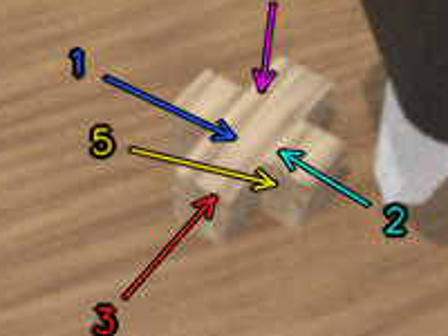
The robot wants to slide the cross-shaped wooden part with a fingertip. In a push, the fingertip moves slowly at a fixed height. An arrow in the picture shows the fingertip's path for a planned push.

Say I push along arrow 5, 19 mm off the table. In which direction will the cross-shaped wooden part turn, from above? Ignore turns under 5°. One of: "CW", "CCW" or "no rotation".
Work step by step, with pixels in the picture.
The push goes from (131, 149) to (273, 184).
In the picture, it goes mostly right.
The center of mass is at (253, 150). Projected to the push's height, it's at (253, 144).
The push's line passes below the center of mass.
Pushing right, below the center of mass, turns it counterclockwise.
Answer: CCW
